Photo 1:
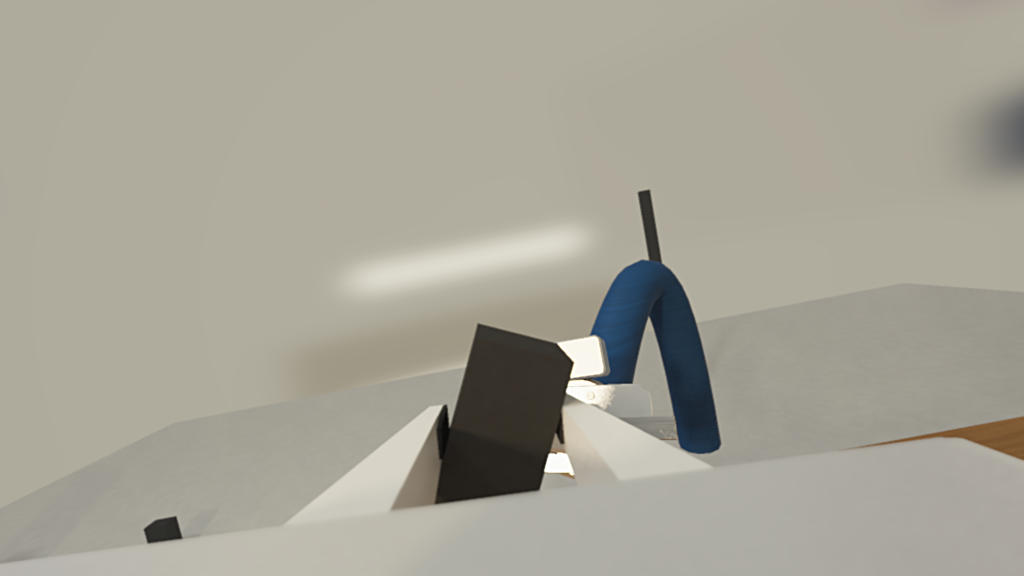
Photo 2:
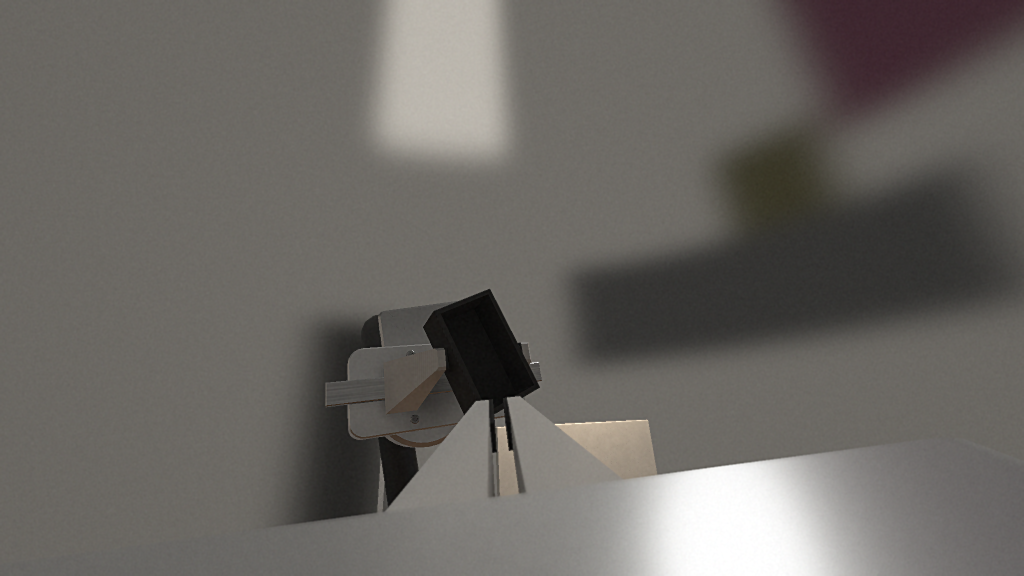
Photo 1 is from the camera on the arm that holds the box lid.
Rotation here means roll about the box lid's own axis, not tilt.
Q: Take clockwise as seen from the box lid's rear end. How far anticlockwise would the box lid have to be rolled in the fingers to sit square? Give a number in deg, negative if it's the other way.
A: 20
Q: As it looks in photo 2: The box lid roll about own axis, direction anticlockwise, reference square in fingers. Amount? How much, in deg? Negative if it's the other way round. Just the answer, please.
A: 20
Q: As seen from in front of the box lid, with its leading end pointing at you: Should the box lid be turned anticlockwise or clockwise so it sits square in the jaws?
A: clockwise
